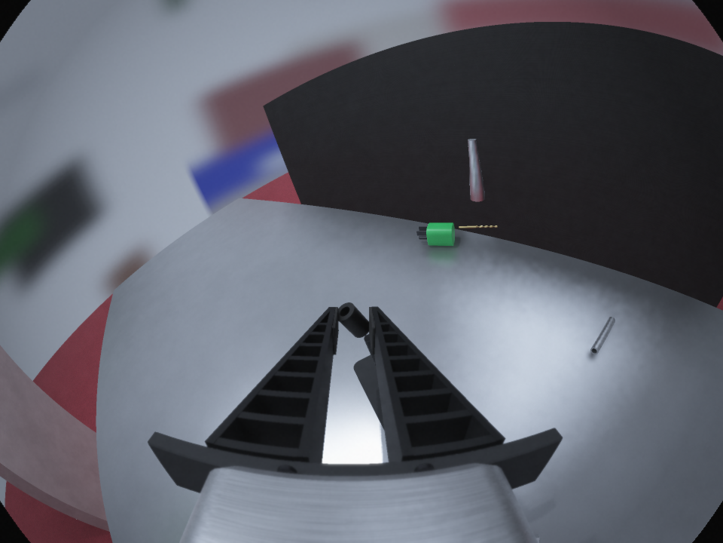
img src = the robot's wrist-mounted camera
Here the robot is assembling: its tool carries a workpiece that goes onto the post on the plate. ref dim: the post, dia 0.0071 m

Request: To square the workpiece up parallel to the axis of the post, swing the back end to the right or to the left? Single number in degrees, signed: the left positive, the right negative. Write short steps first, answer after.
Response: Leading end at (361, 329)
20 mm back along its center line: (346, 313)
If it were straight, that would be at (353, 309)
The difference has a component of 8.1 px to the left
At about 1.55 px/mm, that's 8.1 / 1.55 = 5.2 mm
Its back end leans asin(5.2 / 20) = 15° that way, so its leading end points to the right
=> -15
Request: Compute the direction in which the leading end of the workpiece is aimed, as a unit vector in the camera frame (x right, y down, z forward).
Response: [0.50, 0.65, 0.56]
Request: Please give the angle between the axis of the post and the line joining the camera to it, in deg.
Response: 41°
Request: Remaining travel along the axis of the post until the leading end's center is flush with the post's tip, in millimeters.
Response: 10.7 mm
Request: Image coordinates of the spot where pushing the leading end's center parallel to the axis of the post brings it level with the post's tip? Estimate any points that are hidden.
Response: (365, 338)
